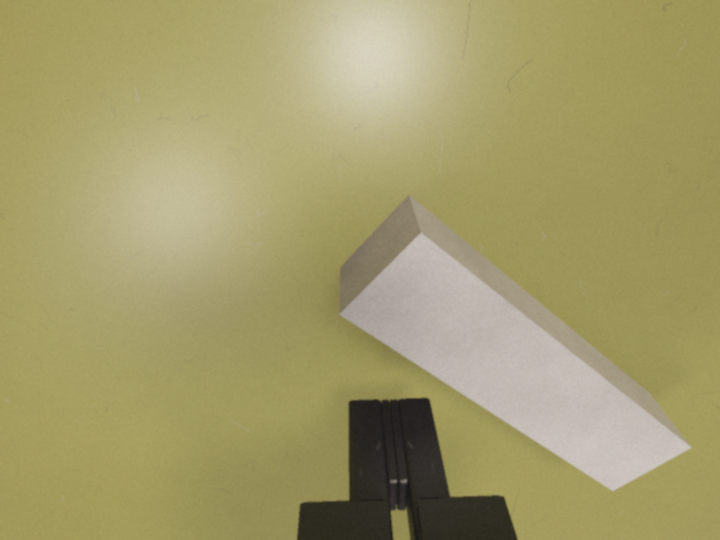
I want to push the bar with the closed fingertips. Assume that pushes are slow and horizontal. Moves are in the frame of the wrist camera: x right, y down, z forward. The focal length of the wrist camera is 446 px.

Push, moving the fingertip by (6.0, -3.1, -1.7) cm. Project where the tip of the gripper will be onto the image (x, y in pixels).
(616, 319)

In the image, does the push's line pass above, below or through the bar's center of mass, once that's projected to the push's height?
Above it

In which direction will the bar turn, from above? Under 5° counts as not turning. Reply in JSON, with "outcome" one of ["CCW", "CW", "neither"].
{"outcome": "CW"}

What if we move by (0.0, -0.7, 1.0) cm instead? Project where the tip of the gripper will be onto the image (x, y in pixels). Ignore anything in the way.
(386, 380)

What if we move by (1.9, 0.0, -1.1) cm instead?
(458, 425)

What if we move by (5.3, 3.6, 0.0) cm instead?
(562, 530)

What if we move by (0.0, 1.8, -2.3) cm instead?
(394, 511)
